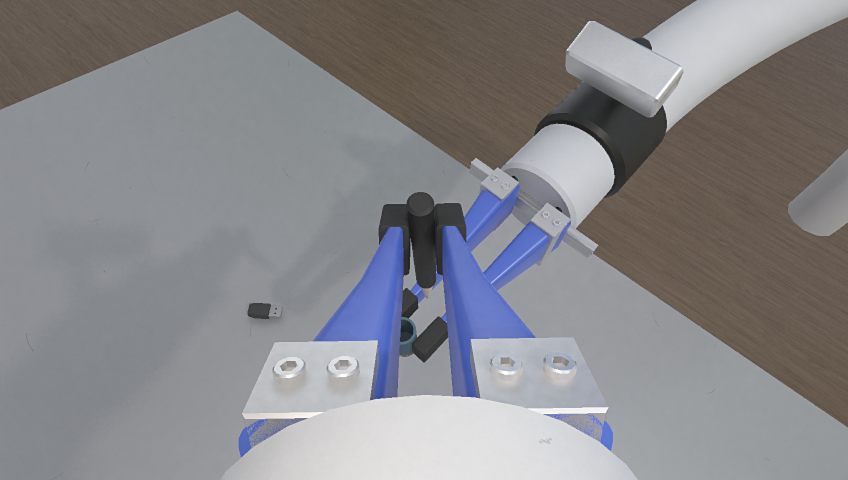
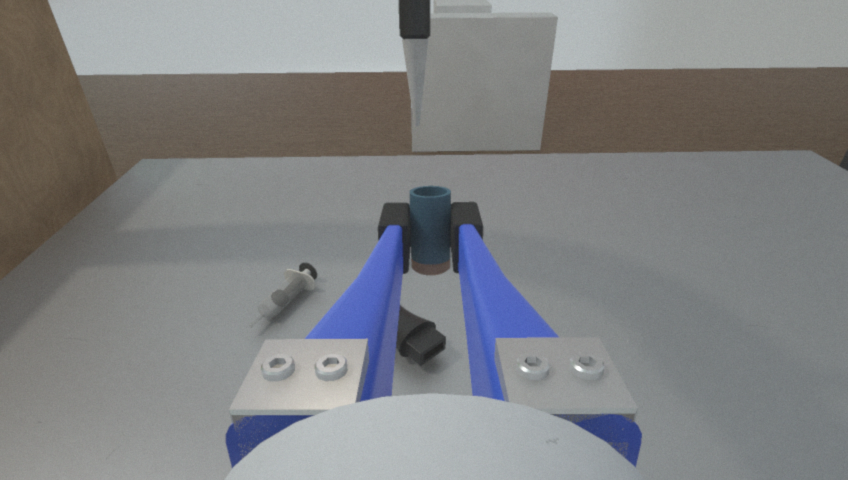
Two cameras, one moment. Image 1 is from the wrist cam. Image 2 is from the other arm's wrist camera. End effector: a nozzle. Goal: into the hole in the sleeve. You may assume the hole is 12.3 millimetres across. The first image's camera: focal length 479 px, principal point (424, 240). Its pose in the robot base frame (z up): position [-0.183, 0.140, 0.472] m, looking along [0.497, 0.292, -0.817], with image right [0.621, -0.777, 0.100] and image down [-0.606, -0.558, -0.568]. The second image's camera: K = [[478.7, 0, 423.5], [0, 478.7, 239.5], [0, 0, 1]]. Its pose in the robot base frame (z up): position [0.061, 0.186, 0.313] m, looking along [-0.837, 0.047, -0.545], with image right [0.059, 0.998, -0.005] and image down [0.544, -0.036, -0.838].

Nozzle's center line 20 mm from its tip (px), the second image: (415, 56)
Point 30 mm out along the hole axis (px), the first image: (398, 313)
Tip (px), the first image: (427, 297)
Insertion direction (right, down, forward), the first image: [0.02, 0.44, 0.90]
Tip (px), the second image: (417, 125)
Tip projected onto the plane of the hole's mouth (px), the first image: (428, 313)
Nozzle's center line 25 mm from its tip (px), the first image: (426, 279)

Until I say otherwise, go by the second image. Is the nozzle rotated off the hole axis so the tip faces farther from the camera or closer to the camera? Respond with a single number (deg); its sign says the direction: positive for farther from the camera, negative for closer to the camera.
-1.4
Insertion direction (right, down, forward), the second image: [0.02, 0.93, 0.38]

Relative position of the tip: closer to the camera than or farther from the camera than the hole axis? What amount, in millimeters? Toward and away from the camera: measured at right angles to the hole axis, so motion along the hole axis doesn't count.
16 mm closer
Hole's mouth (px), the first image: (402, 330)
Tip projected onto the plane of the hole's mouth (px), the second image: (418, 205)

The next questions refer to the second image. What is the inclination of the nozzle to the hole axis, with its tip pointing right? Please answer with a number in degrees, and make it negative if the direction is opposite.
0.1
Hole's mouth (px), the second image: (430, 191)
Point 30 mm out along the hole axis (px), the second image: (429, 105)

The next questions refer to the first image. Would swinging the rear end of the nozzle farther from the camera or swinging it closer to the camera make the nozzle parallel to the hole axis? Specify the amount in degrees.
1.0° farther

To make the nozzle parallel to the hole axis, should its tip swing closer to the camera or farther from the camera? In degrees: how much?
1.0° closer
